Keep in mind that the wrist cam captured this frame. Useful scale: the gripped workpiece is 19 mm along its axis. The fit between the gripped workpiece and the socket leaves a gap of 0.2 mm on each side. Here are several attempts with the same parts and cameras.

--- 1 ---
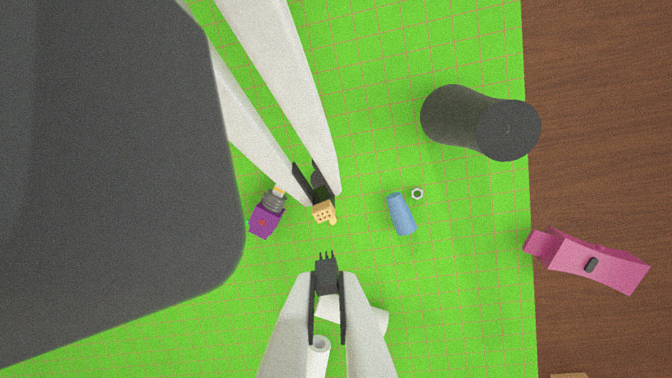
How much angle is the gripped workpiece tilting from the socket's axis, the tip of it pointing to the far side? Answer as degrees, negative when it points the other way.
0

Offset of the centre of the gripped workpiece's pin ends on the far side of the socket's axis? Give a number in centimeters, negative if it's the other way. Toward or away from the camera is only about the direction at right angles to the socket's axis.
0.0

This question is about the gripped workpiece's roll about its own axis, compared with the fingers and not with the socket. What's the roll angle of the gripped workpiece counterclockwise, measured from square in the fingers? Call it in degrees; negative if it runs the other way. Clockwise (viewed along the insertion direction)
12

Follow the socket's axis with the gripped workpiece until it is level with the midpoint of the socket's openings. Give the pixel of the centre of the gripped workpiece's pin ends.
[326, 215]

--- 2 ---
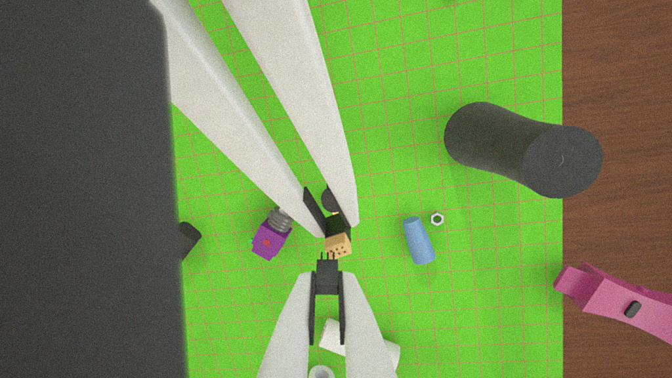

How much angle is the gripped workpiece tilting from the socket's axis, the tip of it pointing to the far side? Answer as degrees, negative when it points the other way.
1

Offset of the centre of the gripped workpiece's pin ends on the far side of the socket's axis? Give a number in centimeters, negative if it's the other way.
0.2

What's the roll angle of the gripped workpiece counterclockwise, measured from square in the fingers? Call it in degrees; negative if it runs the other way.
0

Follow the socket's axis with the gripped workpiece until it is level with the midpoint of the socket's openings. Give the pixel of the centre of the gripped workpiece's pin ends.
[327, 254]

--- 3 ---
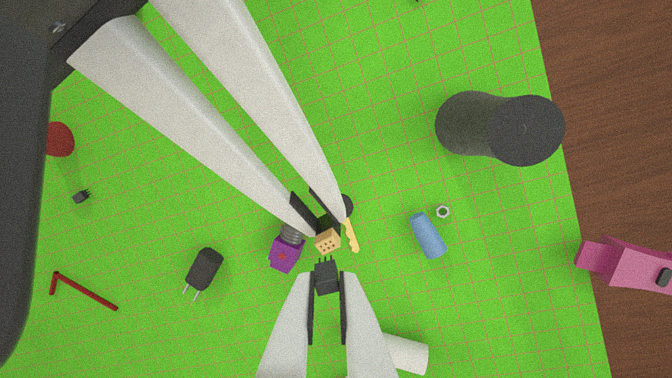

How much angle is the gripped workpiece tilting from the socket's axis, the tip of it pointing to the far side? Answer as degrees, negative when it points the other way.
8

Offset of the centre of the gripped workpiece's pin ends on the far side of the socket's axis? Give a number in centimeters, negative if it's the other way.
0.0

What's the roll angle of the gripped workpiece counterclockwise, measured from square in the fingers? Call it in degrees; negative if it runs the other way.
14

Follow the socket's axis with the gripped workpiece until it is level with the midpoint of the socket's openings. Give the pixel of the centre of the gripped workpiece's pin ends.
[327, 246]

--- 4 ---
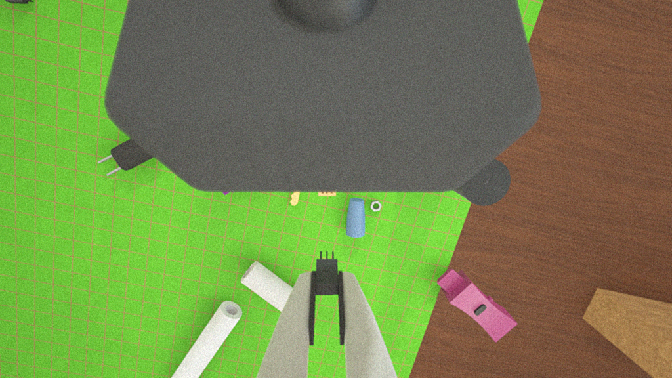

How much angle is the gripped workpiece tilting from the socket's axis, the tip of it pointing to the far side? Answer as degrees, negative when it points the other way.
0

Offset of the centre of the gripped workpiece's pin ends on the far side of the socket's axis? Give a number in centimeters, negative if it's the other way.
0.0

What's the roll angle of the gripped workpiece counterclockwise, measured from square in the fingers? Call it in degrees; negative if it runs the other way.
0

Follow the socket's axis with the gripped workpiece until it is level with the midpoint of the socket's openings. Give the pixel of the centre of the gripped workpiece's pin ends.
[326, 190]
